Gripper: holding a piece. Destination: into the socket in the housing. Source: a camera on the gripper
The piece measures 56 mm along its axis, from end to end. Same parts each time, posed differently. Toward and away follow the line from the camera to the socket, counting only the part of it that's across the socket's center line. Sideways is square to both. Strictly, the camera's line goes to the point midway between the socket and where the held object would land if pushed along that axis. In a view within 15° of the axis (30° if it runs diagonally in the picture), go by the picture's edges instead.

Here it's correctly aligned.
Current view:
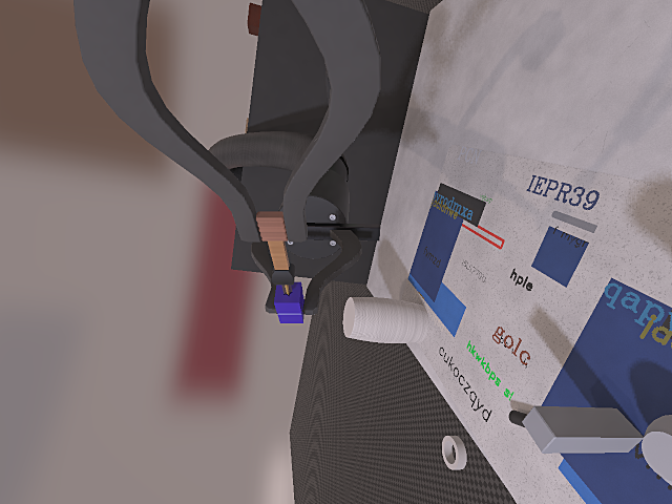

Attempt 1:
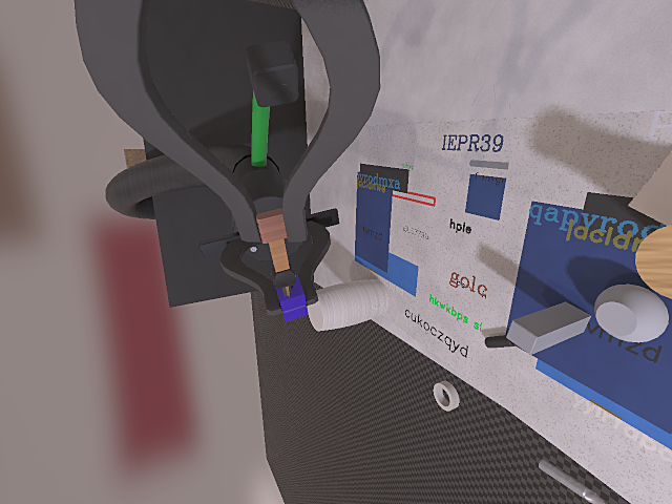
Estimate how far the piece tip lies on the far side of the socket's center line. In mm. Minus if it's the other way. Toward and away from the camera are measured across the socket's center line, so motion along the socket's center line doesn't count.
-3
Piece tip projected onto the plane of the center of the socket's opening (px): [287, 294]
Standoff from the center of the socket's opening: 0 mm

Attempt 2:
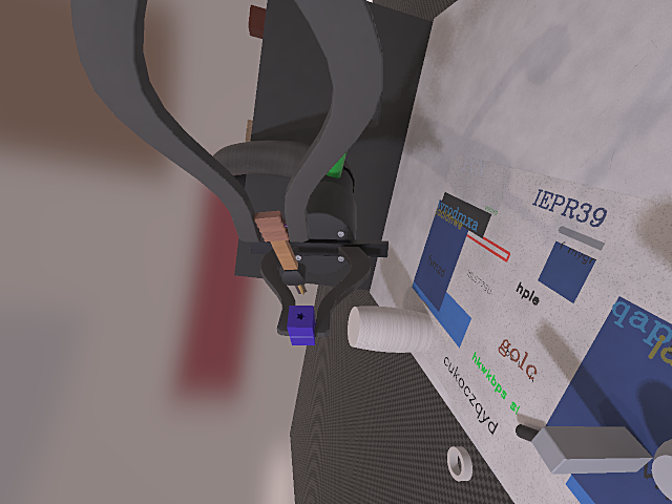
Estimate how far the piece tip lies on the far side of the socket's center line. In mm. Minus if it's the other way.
+8
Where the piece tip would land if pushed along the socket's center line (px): [304, 302]
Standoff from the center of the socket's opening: 10 mm

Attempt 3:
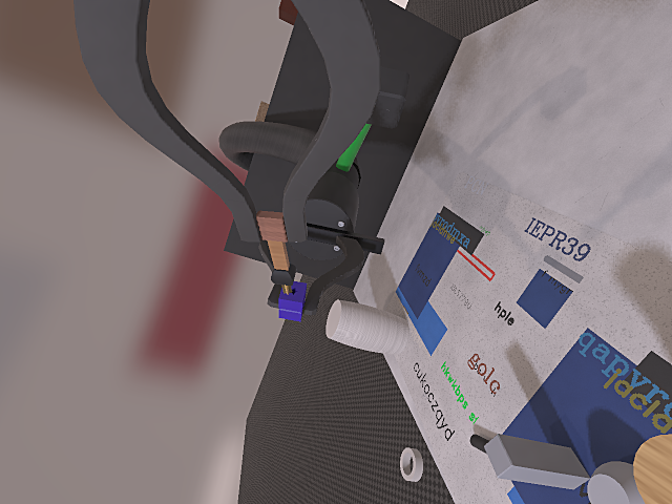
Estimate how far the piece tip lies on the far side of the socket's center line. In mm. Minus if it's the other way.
-6
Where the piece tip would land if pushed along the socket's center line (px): [287, 299]
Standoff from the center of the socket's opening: 8 mm

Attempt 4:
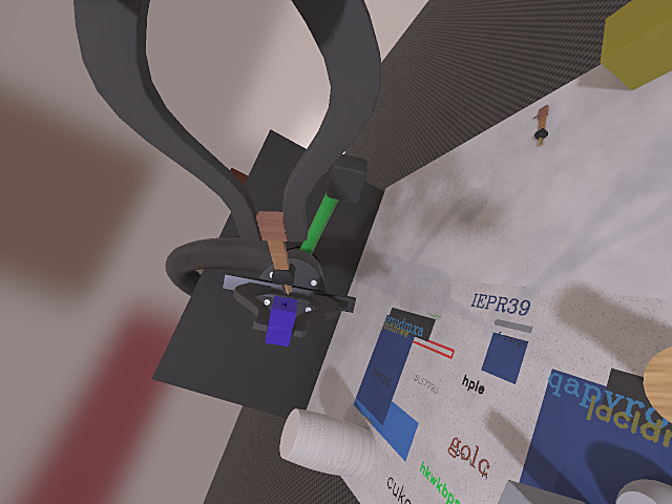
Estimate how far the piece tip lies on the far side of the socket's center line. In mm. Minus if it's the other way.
-2
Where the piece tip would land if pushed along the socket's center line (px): [284, 306]
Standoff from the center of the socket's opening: 9 mm

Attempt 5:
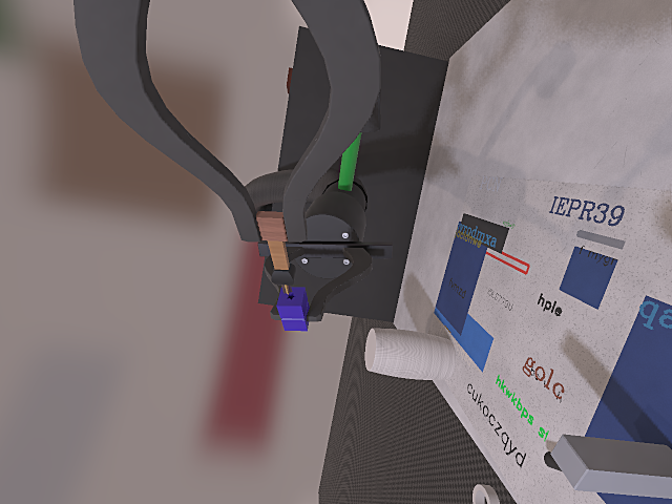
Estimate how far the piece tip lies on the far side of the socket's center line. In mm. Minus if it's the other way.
0
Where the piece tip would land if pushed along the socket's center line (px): [289, 296]
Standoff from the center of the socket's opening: 4 mm

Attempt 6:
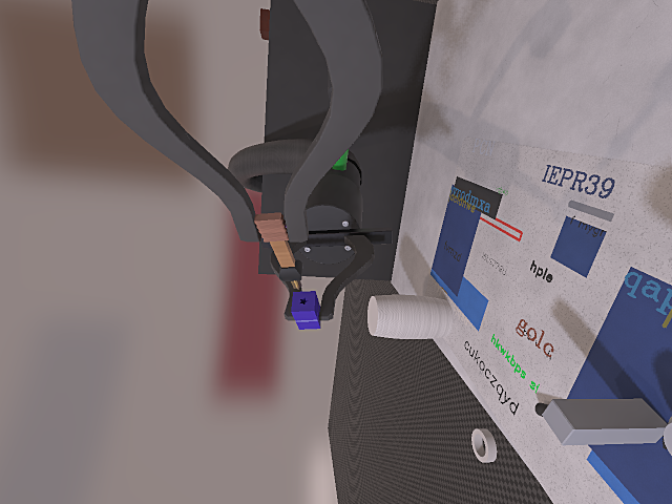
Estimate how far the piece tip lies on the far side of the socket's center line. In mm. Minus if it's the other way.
0
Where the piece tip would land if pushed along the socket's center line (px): [303, 301]
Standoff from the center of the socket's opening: 16 mm

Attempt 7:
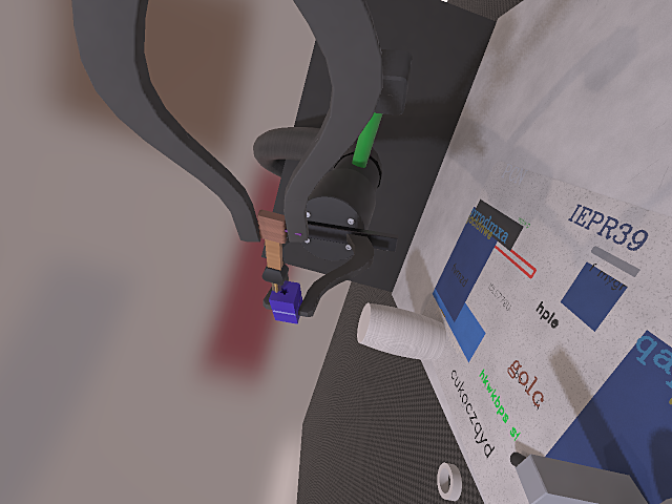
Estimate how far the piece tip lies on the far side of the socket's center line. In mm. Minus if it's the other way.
+2
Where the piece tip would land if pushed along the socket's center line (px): [276, 290]
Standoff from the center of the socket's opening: 0 mm
